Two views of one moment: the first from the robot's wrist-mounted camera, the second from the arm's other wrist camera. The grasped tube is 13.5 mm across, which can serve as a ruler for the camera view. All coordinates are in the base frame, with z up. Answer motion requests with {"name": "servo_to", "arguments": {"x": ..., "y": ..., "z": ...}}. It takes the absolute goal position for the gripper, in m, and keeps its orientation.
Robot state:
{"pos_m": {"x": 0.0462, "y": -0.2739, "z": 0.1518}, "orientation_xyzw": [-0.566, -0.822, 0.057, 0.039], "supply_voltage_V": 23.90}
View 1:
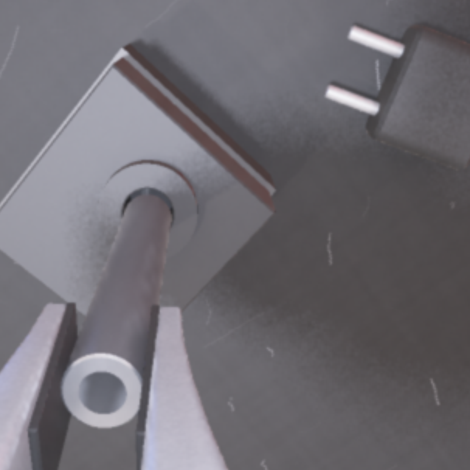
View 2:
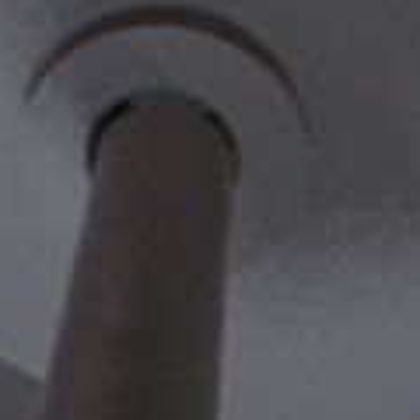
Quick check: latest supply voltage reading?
23.90 V
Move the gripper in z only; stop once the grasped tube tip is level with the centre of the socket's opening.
{"name": "servo_to", "arguments": {"x": 0.0462, "y": -0.2739, "z": 0.1496}}
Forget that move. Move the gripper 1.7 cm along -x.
{"name": "servo_to", "arguments": {"x": 0.0292, "y": -0.2739, "z": 0.1518}}
